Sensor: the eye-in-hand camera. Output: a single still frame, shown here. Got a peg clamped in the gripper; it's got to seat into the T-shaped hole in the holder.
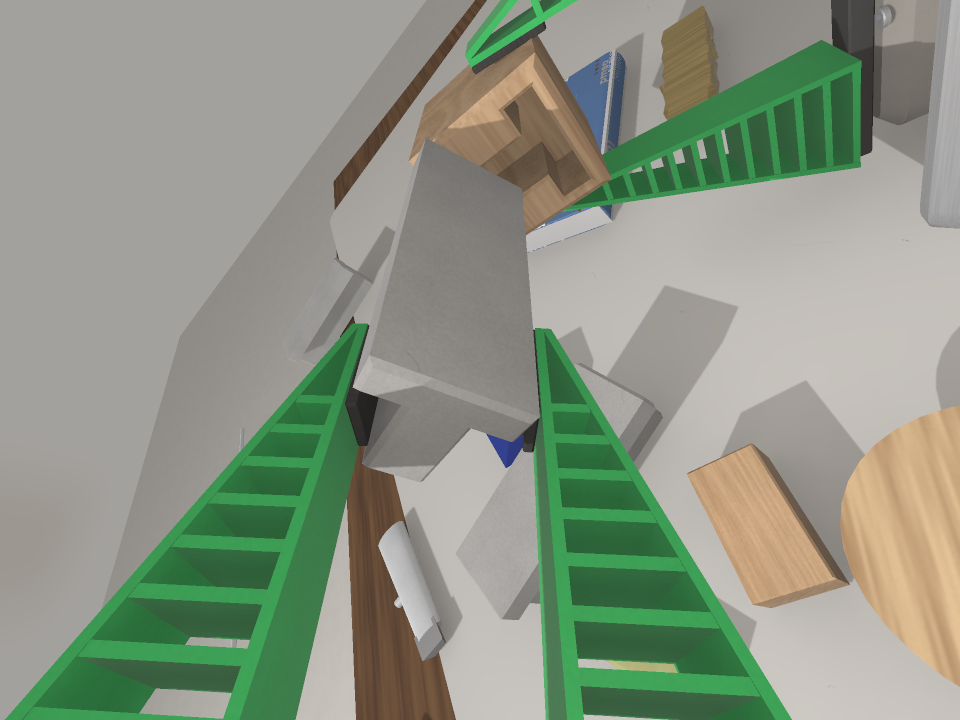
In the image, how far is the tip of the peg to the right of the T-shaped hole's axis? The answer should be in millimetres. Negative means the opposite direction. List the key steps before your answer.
Leading end at [452, 206], T-shaped hole at [516, 171]
Gap along the axis ≈ 0.5 mm
Pushed straight in, it lands at [452, 205]
Its miss has a component of 63.7 px left
Scale that way ≈ 3.28 px/mm
Offset = 63.7 / 3.28 = 19.4 mm
So: -19.4

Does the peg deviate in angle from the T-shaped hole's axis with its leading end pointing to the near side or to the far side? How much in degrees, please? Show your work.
If it were straight, the peg would be seen about 27° from end-on
It's seen about 29° from end-on
Its rear end leans 29 - 27 = 2° to the far side, so its leading end points to the near side
So: Near side, 2°

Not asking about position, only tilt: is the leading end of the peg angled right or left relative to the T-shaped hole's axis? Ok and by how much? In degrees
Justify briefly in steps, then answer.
Leading end at [452, 206]
50 mm back along its center line: [438, 310]
If it were straight, that would be at [440, 307]
The difference has a component of 1.9 px left
At about 4.17 px/mm, that's 1.9 / 4.17 = 0.5 mm
Its rear end leans asin(0.5 / 50) = 1° that way, so its leading end points right
So: Right, 1°

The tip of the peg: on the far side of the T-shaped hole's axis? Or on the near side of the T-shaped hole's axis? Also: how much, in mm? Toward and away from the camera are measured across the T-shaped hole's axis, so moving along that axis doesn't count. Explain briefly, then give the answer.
Leading end at [452, 206], T-shaped hole at [516, 171]
Gap along the axis ≈ 0.5 mm
Pushed straight in, it lands at [452, 205]
Its miss has a component of 35.1 px to the far side
Scale that way ≈ 3.16 px/mm
Offset = 35.1 / 3.16 = 11.1 mm
So: Far side, 11.1 mm

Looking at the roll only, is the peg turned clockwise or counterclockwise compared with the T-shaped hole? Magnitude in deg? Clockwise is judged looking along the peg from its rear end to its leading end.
Counterclockwise, 24°

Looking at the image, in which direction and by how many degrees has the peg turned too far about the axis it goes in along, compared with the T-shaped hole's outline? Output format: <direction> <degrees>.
counterclockwise 24

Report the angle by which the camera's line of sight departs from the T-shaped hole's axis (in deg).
24°

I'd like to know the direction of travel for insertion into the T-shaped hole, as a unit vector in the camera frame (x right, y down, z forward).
[0.03, -0.71, 0.70]
